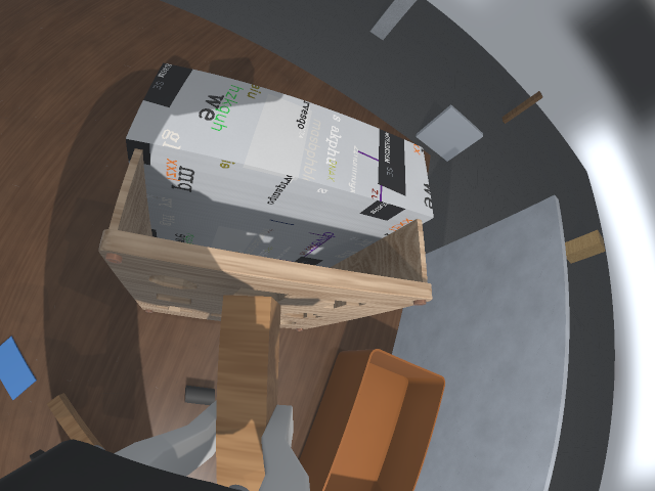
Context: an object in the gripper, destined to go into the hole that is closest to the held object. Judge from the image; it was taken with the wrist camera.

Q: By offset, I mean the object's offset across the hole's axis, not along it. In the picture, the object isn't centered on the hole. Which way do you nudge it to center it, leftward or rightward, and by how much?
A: Rightward, 2.5 mm
